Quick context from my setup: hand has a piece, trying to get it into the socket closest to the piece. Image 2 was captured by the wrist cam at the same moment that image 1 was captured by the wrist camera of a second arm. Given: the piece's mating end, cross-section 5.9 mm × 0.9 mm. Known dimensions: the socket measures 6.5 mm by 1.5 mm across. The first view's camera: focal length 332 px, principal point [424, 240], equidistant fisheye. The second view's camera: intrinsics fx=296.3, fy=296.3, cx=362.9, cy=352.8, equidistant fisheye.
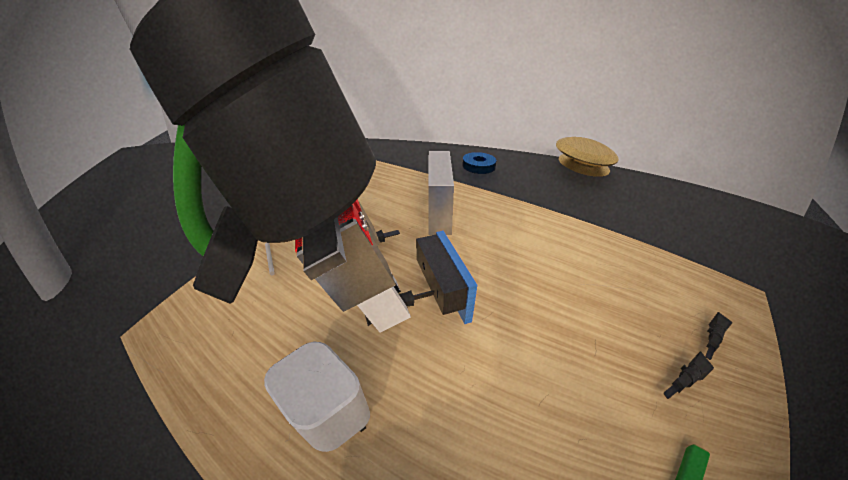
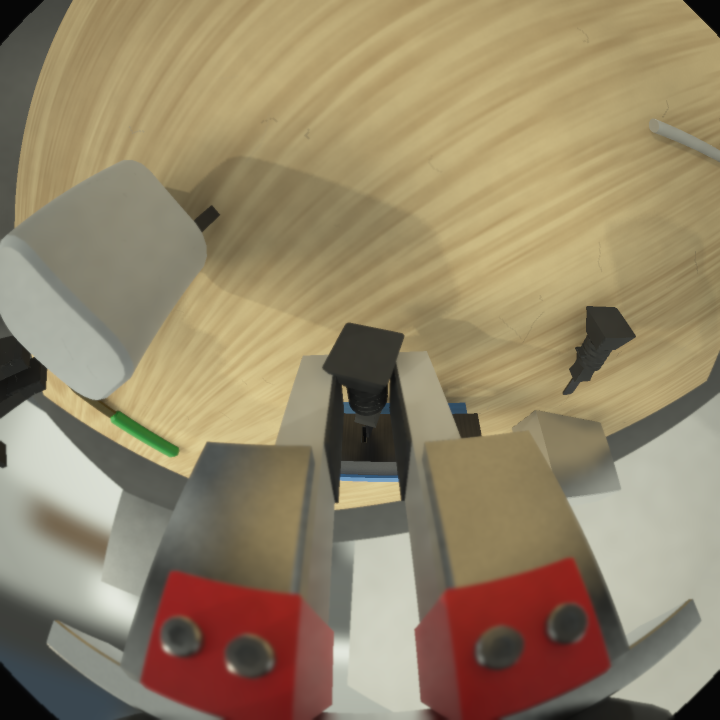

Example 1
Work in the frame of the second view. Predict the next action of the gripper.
Roll the piece 16.6 deg counterclockwise, as seen from its back end. Move the piece 0.2 cm left. Then guide it straight in.
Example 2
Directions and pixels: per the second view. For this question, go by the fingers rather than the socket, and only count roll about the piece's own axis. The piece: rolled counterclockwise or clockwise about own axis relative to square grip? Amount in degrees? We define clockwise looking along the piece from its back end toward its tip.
clockwise, 20.2 deg
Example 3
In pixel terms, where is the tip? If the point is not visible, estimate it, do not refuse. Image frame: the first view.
[434, 292]
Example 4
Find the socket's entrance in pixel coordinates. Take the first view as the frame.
[437, 294]
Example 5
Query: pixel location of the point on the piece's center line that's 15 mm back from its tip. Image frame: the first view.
[411, 298]
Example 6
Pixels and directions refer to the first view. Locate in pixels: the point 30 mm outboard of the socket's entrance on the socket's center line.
[391, 305]
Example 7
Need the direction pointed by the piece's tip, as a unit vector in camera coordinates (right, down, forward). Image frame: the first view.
[0.94, -0.20, 0.26]
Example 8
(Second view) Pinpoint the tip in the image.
[370, 432]
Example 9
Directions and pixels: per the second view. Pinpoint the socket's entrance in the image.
[364, 434]
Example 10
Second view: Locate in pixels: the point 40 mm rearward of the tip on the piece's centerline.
[365, 365]
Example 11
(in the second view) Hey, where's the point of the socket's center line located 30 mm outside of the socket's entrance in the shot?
[361, 389]
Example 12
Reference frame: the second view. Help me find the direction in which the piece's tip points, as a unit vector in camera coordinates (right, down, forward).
[0.05, 0.66, 0.75]
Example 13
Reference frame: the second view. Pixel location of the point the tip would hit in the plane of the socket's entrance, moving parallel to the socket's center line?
[370, 434]
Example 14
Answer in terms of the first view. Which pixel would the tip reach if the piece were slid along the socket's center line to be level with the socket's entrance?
[436, 291]
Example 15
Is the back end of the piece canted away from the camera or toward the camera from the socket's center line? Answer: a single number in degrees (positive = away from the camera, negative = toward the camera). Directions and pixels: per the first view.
-1.4
